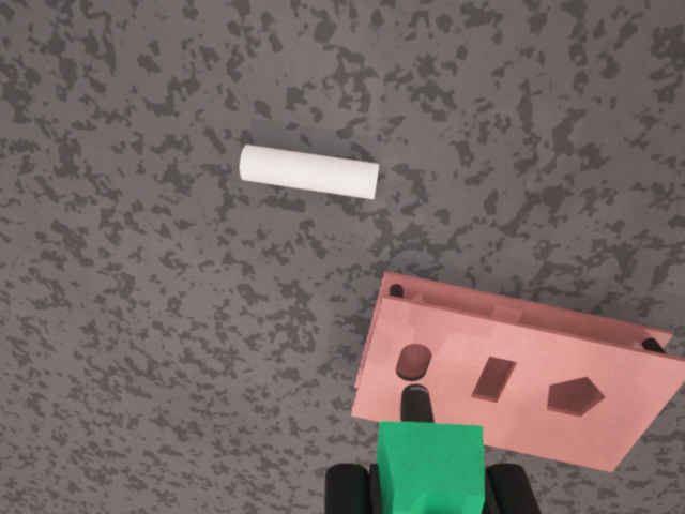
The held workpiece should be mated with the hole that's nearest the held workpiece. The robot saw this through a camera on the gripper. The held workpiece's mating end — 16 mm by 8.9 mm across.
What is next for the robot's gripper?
Tilt the held workpiece's tail end 5 degrees left and 2 degrees farther from the camera, pivoting on its tip. Roll it 9 degrees clockwise, as seen from its tail end. Move the held workpiece 3.2 mm closer to the camera. Then push it straight in.
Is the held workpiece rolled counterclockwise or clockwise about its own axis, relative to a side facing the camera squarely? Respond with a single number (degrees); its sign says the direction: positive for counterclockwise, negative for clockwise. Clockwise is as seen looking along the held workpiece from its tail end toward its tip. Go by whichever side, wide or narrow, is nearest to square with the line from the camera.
-11
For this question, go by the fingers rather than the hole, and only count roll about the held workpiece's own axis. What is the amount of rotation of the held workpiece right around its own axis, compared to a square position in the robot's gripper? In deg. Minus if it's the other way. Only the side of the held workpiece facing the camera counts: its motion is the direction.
0
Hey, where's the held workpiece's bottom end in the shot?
[414, 401]
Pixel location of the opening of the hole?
[413, 363]
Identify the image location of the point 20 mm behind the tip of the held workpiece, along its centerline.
[421, 453]
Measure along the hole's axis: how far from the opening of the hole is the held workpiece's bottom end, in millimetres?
14.3 mm
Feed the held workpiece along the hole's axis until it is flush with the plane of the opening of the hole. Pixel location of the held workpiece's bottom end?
[413, 369]
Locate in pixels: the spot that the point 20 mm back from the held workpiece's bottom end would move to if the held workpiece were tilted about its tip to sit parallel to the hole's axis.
[415, 455]
